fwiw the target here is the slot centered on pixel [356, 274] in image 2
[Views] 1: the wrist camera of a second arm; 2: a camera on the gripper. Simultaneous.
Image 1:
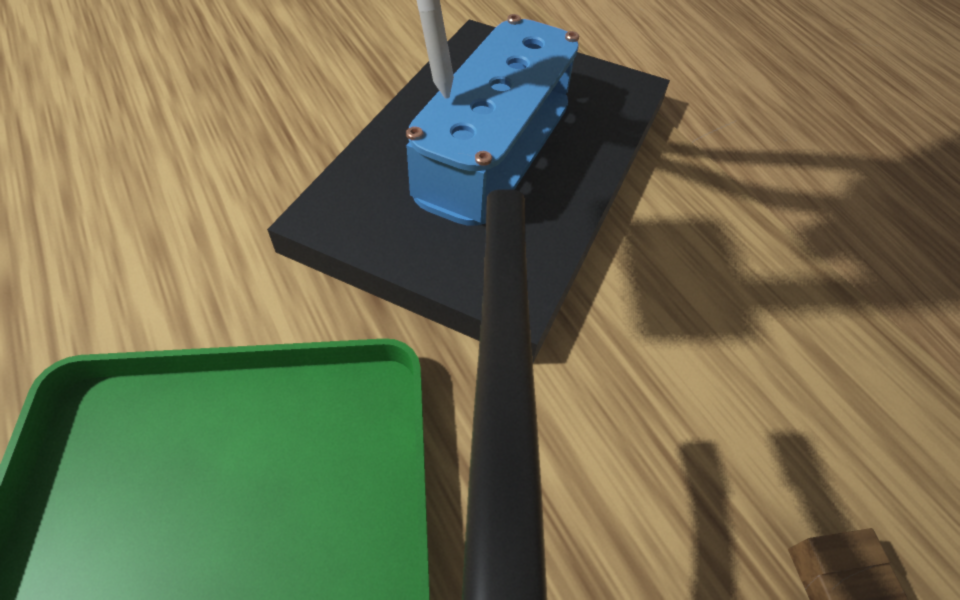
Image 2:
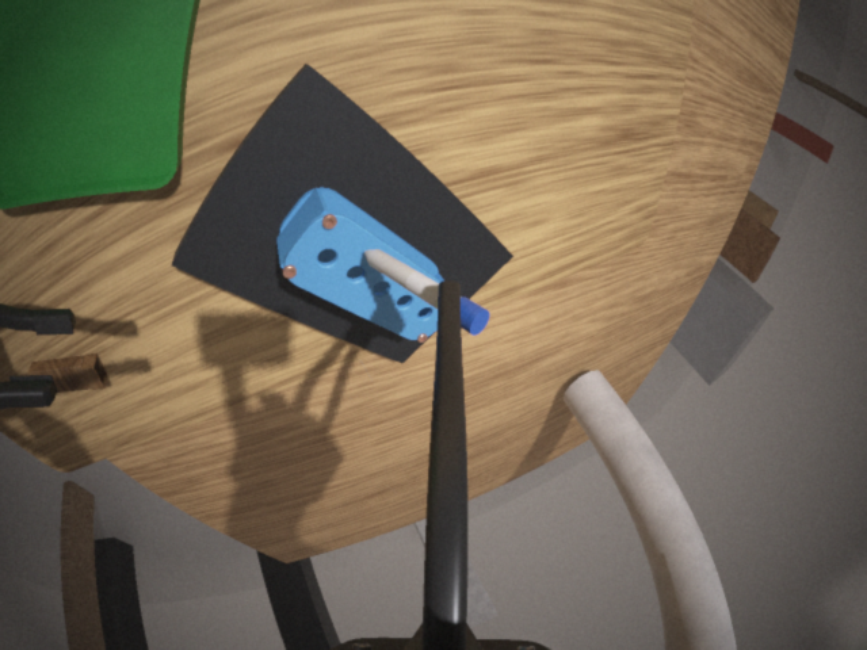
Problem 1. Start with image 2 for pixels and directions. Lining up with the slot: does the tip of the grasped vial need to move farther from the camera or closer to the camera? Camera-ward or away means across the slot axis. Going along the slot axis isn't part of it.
Farther
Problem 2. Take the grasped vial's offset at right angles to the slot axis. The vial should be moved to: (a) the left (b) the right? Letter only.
a
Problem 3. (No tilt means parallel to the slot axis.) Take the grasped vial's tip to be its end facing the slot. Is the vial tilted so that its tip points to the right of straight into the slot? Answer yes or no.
no
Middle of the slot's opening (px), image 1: [482, 106]
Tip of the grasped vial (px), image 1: [447, 97]
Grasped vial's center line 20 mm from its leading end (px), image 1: [437, 46]
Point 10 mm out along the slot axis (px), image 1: [484, 84]
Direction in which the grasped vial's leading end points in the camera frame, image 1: [0.16, 0.78, 0.61]
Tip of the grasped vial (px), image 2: [366, 252]
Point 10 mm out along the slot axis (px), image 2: [361, 286]
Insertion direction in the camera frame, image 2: [-0.40, -0.66, 0.64]
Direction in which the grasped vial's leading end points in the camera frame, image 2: [-0.68, -0.47, 0.56]
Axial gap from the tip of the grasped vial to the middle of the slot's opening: 3.4 mm
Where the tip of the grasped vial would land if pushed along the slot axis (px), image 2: [364, 248]
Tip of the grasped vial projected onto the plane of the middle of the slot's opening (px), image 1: [447, 104]
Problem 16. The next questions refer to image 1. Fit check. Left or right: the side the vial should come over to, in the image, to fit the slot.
Right
